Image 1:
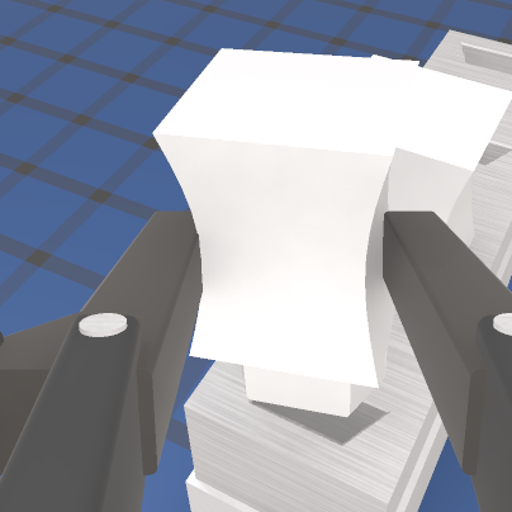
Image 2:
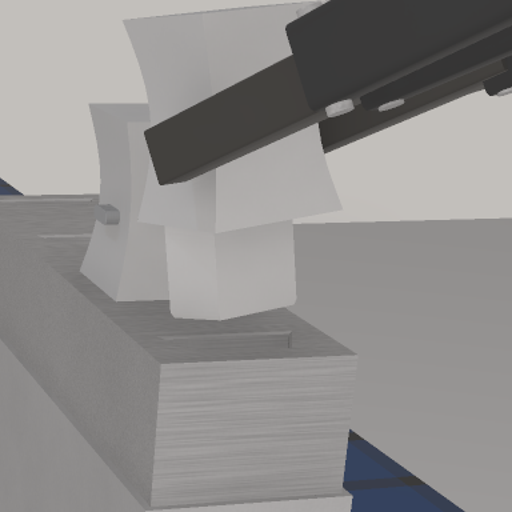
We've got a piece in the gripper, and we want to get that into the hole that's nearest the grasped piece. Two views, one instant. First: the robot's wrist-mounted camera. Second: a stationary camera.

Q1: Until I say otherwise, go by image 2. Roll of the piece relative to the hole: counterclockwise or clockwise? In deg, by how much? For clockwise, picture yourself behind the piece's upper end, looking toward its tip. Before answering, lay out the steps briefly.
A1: Across its tip, its midline runs from (190, 320) to (294, 298)
Matched to the hole, that would run from (184, 318) to (301, 300)
So it's rolled about 13° counterclockwise
Answer: Counterclockwise, 13°

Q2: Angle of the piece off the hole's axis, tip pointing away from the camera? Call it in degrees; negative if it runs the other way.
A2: -3

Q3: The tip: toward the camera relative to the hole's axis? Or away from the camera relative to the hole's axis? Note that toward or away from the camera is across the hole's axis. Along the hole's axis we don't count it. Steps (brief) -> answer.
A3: Image 2: tip at (243, 309), hole at (235, 341)
Image 1: tip at (303, 388), hole at (307, 401)
Let g be the gap along the axis, d the offset away from image 2's camera, and s the offset to the right in image 2
s ≈ 1.1 mm
In image 2 it looks 7.1 mm out along the axis: 0.96 g + 0.28 d = 7.1
In image 1 it looks -0.9 mm across the axis (right is positive): 0.74 d + 0.68 s = -0.9
Solving: g = 8.0 mm, d = -2.2 mm
Answer: Toward

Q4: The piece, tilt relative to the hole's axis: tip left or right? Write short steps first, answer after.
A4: Tip at (243, 309)
50 mm back along its center line: (230, 75)
If it were straight, that would be at (265, 75)
The difference has a component of 34.9 px left
At about 4.87 px/mm, that's 34.9 / 4.87 = 7.2 mm
Its upper end leans asin(7.2 / 50) = 8° that way, so its tip points right
Answer: Right
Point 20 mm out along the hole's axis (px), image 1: (311, 343)
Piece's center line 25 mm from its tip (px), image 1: (301, 293)
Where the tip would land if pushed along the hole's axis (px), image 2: (240, 344)
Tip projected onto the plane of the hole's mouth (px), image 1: (302, 410)
